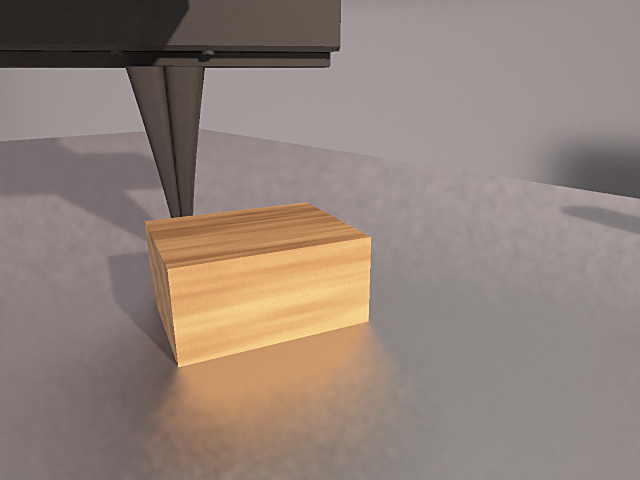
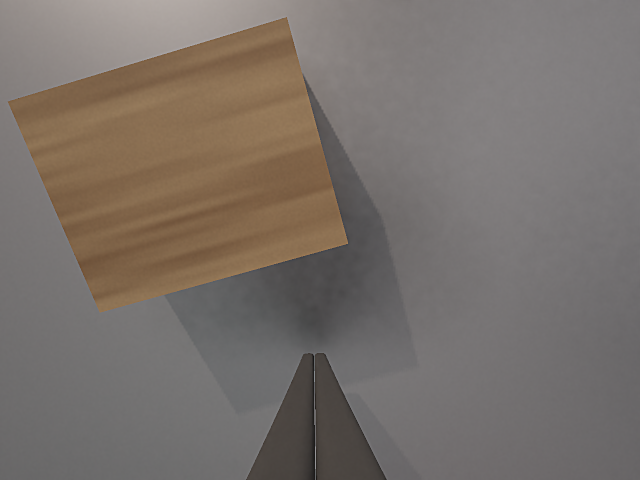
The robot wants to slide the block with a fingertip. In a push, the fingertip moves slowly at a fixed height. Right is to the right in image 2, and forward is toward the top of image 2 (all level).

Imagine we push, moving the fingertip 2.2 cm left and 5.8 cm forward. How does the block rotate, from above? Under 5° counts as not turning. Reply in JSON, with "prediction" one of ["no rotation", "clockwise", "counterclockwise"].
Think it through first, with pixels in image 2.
The push goes from [314, 370] to [235, 185].
In image 2, it goes mostly up.
The center of mass is at [205, 173].
The push's line passes right of the center of mass.
Pushing up, right of the center of mass, turns it counterclockwise.
Answer: {"prediction": "counterclockwise"}

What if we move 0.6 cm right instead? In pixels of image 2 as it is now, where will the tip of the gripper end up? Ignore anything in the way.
[334, 372]

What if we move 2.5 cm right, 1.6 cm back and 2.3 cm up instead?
[411, 470]

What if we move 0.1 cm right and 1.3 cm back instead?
[316, 406]
